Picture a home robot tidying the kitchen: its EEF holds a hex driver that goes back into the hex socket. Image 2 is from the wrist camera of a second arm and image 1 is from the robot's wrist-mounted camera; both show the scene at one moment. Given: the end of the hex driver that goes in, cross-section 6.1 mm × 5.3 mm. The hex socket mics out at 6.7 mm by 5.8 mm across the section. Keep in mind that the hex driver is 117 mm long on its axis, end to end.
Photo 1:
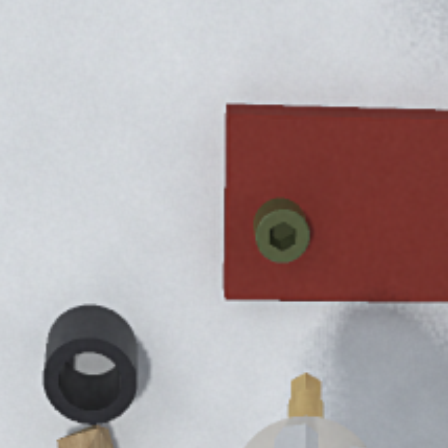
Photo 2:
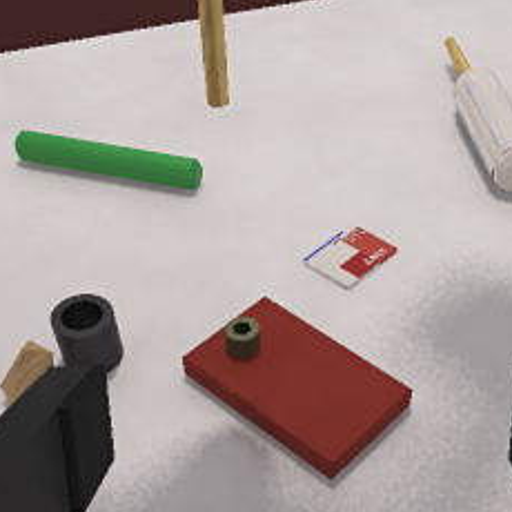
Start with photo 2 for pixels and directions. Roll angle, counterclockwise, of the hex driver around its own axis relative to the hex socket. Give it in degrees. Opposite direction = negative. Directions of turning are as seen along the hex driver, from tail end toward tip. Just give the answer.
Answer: 2
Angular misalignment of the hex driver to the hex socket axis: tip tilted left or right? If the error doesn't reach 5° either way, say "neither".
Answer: neither
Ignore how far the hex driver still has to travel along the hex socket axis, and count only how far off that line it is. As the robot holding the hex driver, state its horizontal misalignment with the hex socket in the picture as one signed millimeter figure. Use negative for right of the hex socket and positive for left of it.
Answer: +1.3 mm
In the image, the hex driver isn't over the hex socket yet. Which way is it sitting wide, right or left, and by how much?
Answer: Left, 1.3 mm
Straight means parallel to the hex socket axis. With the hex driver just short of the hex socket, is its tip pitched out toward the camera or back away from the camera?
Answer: Out toward the camera
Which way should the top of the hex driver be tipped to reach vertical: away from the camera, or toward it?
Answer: toward
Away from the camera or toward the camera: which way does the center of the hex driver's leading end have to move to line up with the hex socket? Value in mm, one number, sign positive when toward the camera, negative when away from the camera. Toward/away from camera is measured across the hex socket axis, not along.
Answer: 2.6
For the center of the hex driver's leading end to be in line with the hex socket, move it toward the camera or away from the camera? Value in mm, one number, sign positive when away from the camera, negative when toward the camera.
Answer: -2.6
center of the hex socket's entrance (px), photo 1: (282, 237)
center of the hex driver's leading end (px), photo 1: (305, 388)
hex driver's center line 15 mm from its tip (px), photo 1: (305, 416)
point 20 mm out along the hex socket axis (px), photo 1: (290, 268)
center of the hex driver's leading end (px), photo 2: (218, 104)
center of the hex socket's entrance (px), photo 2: (241, 328)
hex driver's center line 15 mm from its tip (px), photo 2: (213, 45)
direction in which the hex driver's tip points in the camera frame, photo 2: [0.00, 0.72, 0.69]
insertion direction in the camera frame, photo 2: [-0.01, 0.62, 0.79]
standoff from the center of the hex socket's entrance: 82.1 mm
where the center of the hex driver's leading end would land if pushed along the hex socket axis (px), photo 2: (237, 323)
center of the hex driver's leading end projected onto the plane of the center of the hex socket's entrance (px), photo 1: (270, 233)
